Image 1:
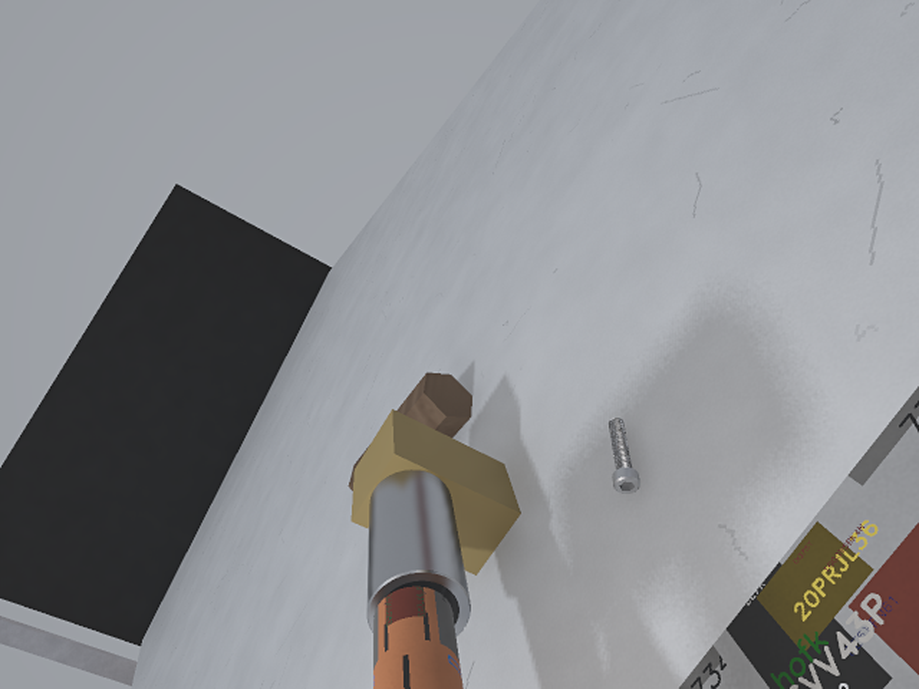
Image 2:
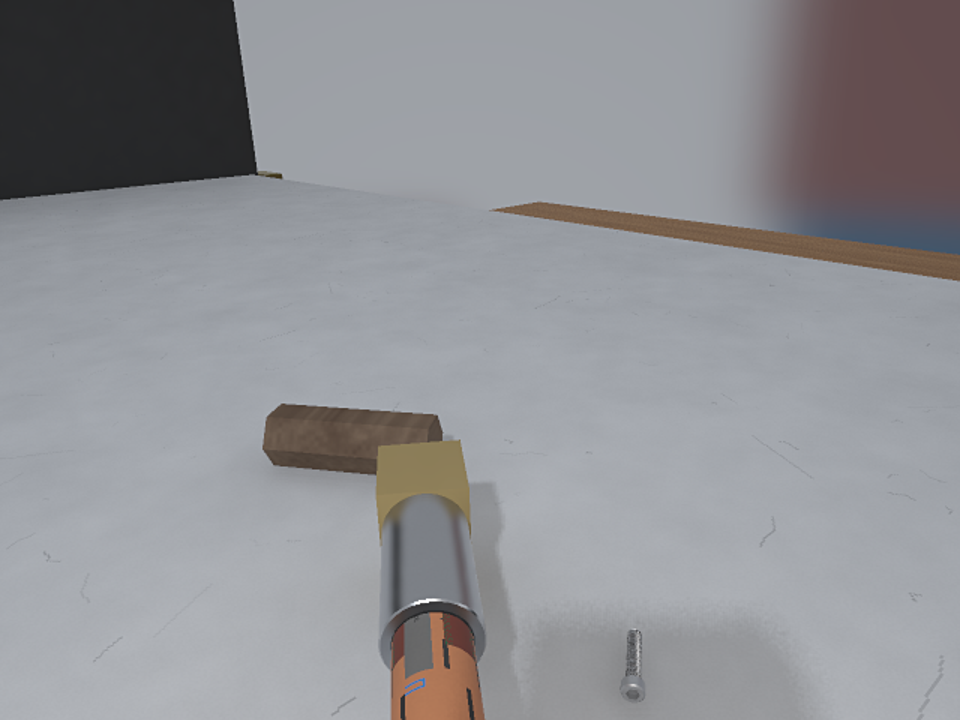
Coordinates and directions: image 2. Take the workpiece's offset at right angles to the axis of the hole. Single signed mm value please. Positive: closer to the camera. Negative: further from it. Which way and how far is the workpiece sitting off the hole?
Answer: 1.6
